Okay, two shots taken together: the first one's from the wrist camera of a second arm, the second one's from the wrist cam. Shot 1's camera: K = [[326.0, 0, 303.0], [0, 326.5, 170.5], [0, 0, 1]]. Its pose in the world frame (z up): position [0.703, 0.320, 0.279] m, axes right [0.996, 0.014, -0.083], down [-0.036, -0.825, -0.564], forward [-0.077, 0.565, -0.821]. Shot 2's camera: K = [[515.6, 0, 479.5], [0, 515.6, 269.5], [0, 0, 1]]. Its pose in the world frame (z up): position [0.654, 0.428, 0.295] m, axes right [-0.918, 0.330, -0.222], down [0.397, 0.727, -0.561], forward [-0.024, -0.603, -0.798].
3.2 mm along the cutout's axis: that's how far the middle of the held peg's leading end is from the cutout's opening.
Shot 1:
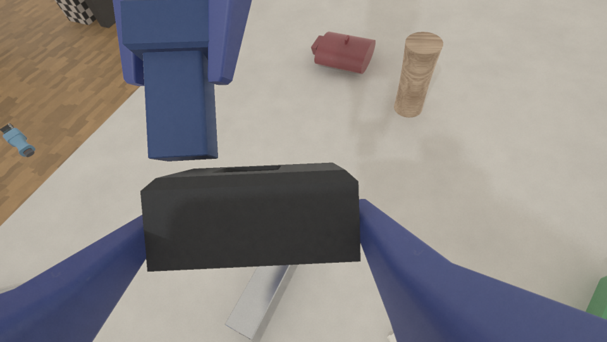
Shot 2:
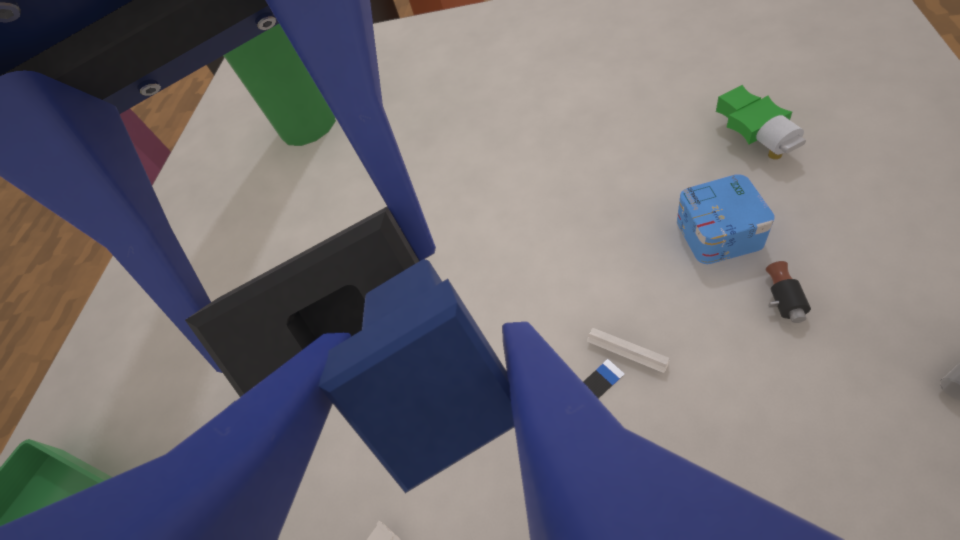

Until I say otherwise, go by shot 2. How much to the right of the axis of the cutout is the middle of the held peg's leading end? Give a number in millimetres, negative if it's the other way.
+12.6
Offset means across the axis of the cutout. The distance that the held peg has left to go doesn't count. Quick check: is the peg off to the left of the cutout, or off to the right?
It's off to the right.
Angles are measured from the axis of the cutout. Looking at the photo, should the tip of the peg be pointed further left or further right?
It should be pointed further right.
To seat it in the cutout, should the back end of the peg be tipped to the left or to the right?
left
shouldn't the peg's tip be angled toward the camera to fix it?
no
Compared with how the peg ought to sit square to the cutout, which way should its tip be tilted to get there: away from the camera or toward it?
Away from the camera
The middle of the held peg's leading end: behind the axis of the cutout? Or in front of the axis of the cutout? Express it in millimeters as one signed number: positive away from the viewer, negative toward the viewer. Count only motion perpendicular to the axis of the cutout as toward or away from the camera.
-10.4
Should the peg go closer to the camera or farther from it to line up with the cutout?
Farther
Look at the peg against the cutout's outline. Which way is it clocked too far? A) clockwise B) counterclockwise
B
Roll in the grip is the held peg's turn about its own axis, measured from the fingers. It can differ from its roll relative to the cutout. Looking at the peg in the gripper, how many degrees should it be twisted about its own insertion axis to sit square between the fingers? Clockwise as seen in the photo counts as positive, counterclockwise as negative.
26°
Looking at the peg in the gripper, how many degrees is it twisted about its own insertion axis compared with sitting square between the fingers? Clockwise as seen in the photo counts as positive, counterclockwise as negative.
-26°
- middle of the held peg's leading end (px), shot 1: (185, 158)
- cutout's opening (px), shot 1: (249, 168)
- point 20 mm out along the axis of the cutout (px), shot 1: (244, 88)
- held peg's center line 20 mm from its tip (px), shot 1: (181, 81)
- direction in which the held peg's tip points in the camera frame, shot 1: [0.06, 1.00, -0.02]
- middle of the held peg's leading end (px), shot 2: (414, 305)
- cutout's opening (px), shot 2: (339, 333)
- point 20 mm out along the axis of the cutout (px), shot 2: (320, 373)
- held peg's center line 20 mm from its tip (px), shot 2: (421, 349)
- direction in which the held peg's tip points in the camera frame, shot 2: [-0.17, -0.28, 0.94]
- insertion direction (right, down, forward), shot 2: [-0.11, -0.20, 0.97]
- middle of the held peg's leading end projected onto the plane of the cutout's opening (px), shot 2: (414, 300)
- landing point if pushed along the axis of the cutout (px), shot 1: (186, 171)
